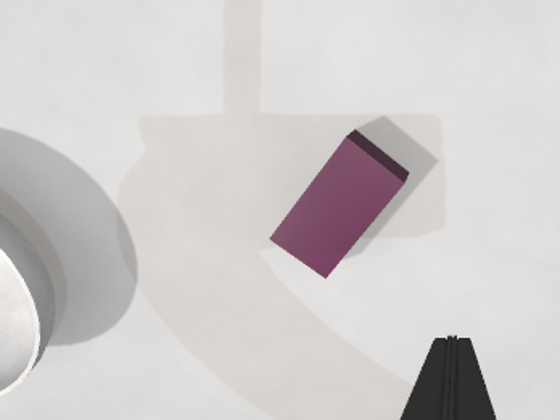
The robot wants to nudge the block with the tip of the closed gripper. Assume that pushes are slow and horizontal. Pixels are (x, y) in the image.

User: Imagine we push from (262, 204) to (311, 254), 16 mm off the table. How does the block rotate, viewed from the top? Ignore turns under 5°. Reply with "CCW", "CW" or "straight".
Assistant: CCW
